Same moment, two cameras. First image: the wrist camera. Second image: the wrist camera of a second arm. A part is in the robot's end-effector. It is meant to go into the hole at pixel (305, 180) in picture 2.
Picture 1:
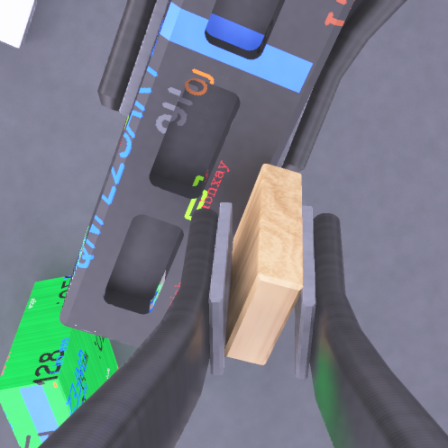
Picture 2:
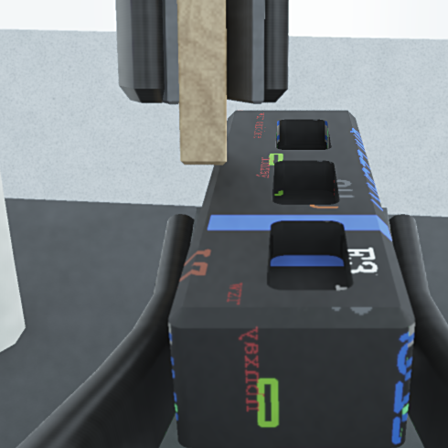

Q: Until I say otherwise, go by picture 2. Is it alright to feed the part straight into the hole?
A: Not yet. Tilt the part's back end 10° nearer to the camera, pivoting on its tip. Turn it 5° clockwise, as seen from its back end. Move the part 14.4 mm to the right and 6.4 mm nearer to the camera. Then push it straight in.

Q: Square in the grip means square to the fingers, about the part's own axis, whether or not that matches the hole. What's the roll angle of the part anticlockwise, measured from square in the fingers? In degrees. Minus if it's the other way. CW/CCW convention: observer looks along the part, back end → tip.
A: -17
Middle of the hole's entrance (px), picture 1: [193, 141]
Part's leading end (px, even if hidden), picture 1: [266, 206]
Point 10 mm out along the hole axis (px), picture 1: [192, 167]
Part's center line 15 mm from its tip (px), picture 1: [263, 267]
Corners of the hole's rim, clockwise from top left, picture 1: [187, 74], [243, 96], [198, 202], [145, 183]
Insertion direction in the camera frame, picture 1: [-0.05, -0.53, 0.85]
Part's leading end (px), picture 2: [204, 158]
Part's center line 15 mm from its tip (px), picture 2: [202, 52]
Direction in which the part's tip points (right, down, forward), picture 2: [-0.02, 0.96, 0.27]
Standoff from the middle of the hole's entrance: 1.6 mm
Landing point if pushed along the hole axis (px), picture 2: [205, 168]
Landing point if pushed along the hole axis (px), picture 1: [265, 202]

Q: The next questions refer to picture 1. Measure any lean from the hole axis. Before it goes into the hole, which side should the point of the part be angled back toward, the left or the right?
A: It should be angled back toward the left.

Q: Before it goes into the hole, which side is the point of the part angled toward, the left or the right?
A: It's angled toward the right.
